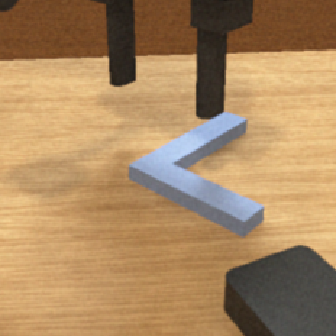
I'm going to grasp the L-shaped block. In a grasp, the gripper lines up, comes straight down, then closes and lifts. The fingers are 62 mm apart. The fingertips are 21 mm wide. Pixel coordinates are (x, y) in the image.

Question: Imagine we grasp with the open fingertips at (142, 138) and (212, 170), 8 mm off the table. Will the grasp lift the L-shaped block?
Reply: Yes
